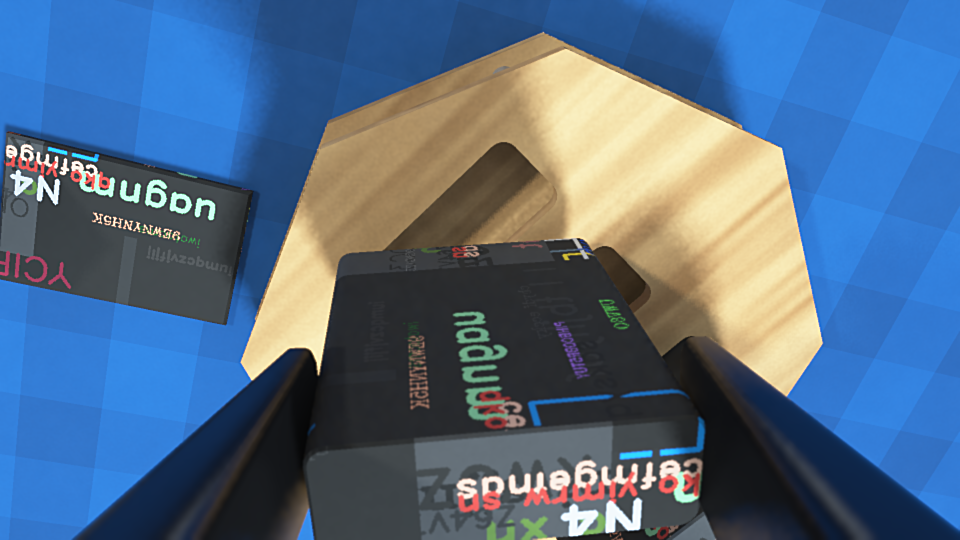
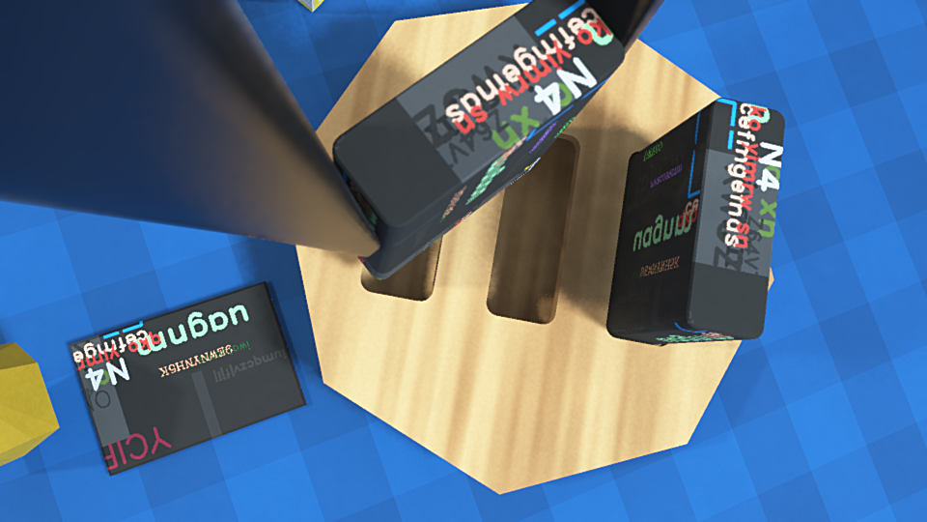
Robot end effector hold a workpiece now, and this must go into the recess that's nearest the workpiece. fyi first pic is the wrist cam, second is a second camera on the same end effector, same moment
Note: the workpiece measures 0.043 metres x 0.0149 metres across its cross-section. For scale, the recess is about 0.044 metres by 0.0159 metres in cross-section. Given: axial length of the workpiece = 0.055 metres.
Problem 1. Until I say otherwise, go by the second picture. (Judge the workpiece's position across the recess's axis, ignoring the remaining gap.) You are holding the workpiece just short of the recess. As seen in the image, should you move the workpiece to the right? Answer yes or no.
No

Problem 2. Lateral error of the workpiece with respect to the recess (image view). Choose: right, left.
Right

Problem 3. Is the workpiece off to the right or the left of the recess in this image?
The right

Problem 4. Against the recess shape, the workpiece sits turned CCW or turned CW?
CW

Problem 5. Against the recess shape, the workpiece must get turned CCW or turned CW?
CCW

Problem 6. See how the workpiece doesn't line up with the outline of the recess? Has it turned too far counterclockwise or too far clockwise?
clockwise

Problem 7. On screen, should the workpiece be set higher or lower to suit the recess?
higher

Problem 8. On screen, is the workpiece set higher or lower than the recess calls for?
lower

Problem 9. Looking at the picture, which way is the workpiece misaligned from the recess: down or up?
Down
